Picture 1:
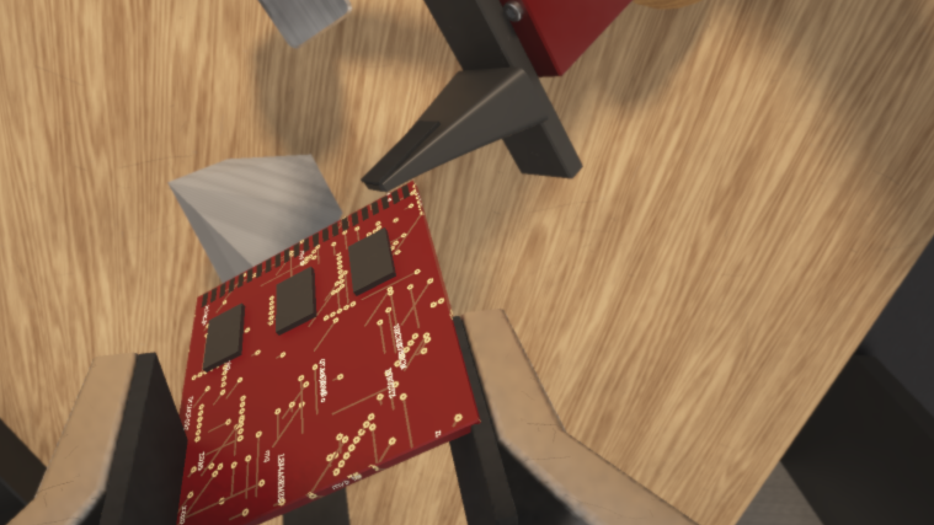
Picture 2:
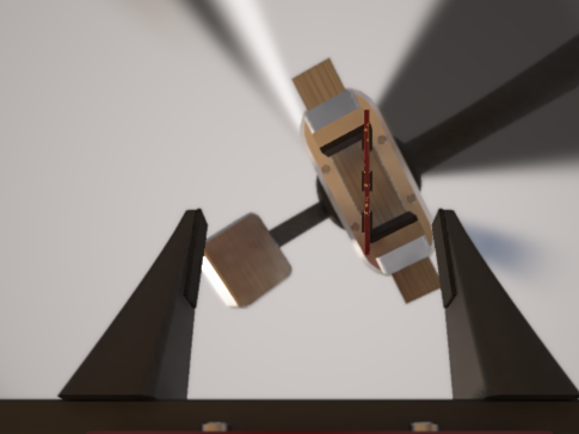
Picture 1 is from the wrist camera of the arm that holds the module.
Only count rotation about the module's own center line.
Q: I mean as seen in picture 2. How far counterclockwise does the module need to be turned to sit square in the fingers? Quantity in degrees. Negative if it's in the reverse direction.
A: +26.5

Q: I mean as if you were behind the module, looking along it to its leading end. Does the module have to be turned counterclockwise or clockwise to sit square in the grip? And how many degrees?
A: clockwise, 26.5 deg

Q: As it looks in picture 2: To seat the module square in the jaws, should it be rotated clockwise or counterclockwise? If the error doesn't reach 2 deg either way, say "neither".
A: counterclockwise

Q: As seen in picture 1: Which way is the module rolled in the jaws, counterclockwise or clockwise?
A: counterclockwise
